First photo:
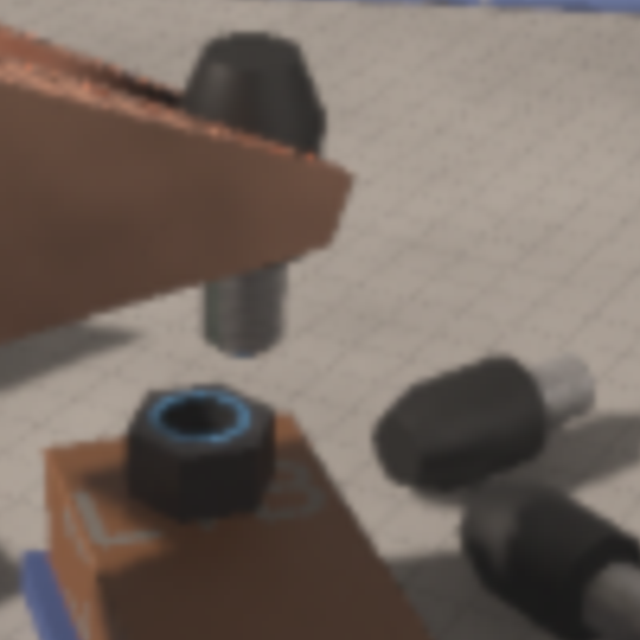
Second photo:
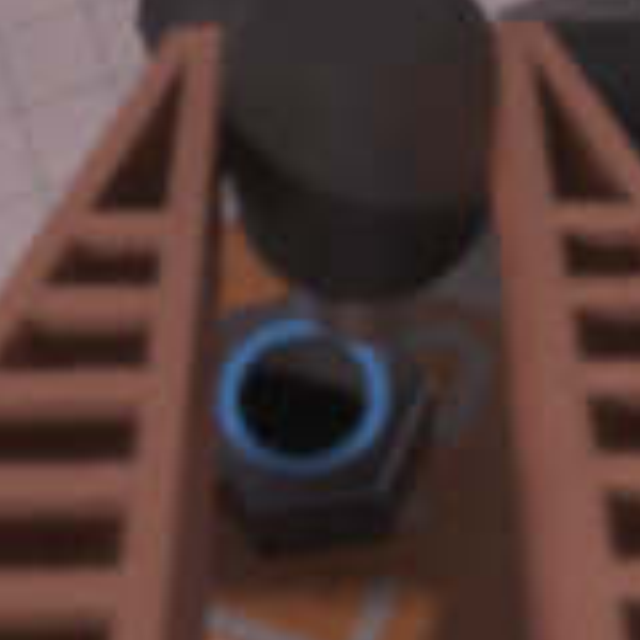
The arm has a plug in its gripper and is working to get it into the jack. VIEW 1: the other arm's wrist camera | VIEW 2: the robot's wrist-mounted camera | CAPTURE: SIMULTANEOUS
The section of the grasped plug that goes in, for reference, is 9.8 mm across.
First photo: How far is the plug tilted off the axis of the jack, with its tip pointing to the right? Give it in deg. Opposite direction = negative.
-1

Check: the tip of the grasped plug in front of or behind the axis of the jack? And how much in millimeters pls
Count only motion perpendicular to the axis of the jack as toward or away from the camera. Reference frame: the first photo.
2.4 mm in front

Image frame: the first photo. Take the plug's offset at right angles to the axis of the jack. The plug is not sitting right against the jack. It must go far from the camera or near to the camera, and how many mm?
Far from the camera, by 2.4 mm.
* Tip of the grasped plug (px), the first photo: [242, 343]
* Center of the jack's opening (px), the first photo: [200, 416]
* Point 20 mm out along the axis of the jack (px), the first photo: [199, 266]
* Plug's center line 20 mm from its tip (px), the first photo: [247, 186]
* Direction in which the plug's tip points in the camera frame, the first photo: [-0.01, 0.80, 0.61]
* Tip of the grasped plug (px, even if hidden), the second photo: [364, 292]
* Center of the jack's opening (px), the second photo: [303, 395]
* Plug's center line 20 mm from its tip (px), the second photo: [359, 138]
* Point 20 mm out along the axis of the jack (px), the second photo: [281, 265]
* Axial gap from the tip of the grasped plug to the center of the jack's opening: 11.2 mm
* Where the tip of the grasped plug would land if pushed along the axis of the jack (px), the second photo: [371, 363]
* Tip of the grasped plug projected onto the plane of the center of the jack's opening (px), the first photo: [242, 426]

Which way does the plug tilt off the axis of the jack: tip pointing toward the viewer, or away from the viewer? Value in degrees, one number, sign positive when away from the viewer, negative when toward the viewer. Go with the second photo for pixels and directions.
0
